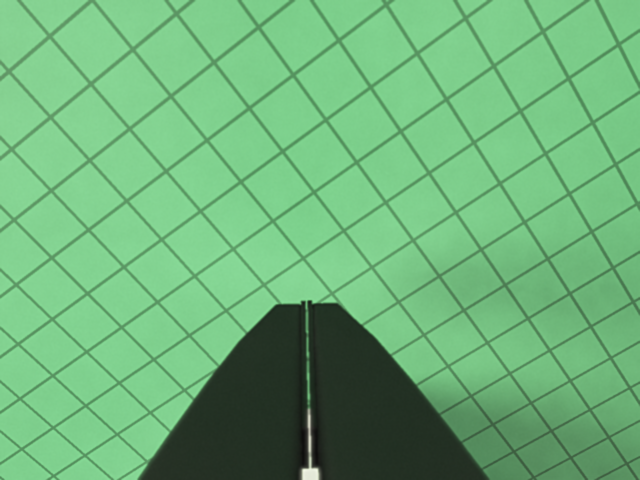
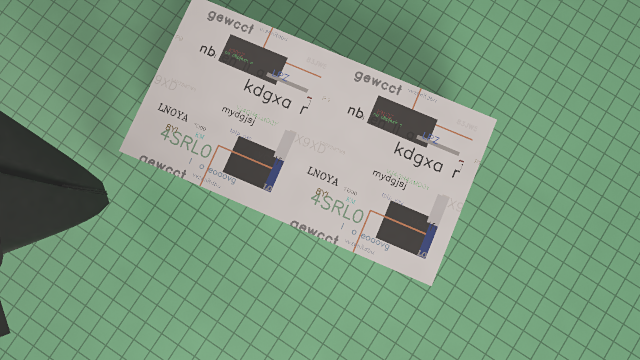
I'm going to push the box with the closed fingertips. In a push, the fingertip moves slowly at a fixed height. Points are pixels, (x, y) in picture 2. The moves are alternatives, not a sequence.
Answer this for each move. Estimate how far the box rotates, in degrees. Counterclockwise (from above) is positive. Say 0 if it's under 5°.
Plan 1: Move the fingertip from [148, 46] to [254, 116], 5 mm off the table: 0
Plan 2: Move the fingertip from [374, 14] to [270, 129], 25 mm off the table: 26
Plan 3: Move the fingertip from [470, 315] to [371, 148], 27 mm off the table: 17
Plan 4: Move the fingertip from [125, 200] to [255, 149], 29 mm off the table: -24
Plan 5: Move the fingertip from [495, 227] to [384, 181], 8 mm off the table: 0
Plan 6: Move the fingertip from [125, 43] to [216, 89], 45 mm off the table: 0
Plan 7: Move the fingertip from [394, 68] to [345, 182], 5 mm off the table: -38
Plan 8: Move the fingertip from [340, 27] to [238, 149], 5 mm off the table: 44
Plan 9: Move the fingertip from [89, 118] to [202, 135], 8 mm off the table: 0
